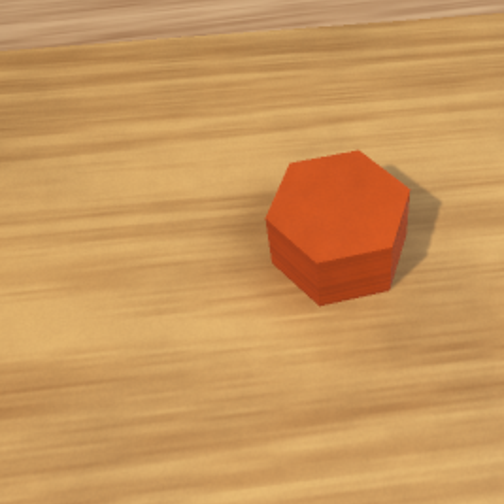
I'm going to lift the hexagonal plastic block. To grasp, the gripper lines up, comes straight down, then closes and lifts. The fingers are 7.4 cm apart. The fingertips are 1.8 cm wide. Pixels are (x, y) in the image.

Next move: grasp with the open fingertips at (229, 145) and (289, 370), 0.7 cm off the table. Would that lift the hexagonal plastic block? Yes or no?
No
